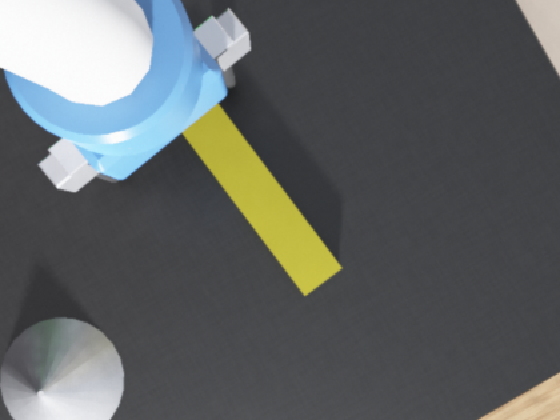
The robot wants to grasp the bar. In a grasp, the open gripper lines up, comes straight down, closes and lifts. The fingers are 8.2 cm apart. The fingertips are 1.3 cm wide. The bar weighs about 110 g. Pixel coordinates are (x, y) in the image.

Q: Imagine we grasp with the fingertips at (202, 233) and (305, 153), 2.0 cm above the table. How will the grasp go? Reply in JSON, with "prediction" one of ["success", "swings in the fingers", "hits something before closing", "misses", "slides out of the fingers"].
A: {"prediction": "success"}
